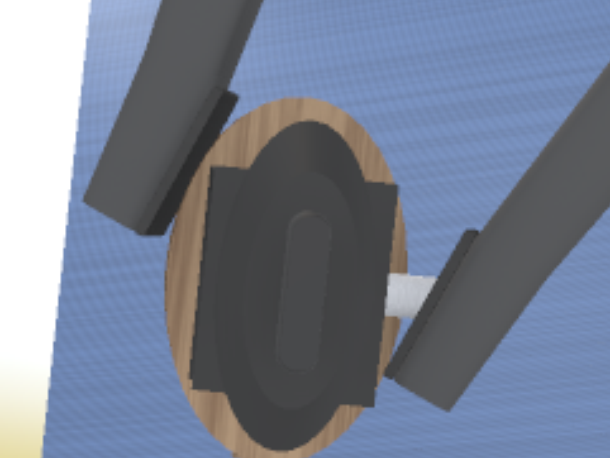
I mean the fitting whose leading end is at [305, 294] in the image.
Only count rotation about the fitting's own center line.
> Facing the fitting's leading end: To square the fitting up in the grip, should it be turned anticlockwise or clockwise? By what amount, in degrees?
clockwise, 24°

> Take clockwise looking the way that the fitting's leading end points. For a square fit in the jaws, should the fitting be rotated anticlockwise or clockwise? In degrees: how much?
anticlockwise, 24°
